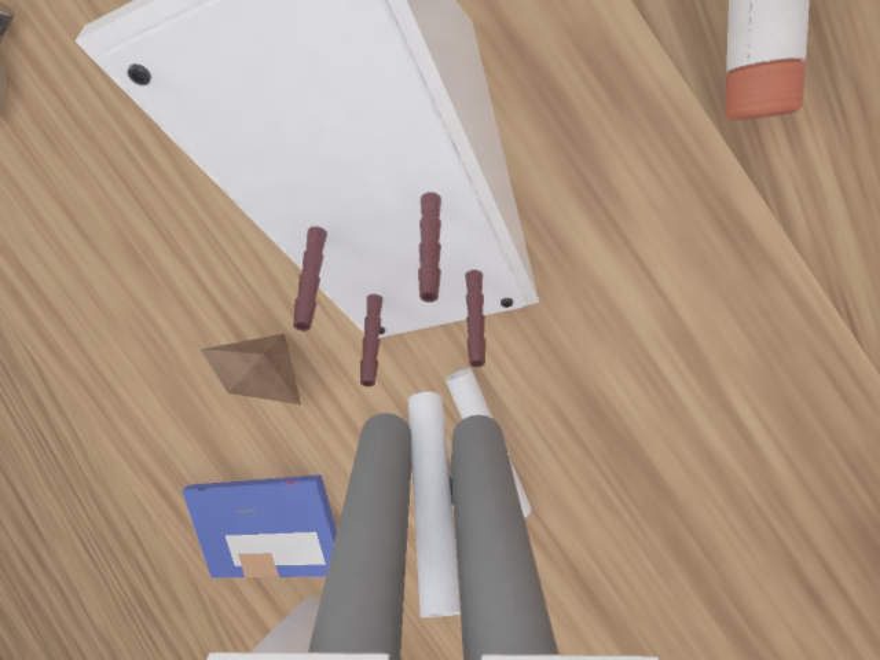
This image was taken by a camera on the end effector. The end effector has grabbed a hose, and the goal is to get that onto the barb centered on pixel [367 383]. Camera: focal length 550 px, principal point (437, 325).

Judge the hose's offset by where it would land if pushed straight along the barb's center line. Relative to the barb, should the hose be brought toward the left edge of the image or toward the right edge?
It should be brought toward the left edge.
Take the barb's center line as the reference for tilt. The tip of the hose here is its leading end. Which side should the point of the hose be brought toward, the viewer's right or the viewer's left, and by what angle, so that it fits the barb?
The viewer's right, 5°
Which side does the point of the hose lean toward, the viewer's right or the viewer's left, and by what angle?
The viewer's left, 5°
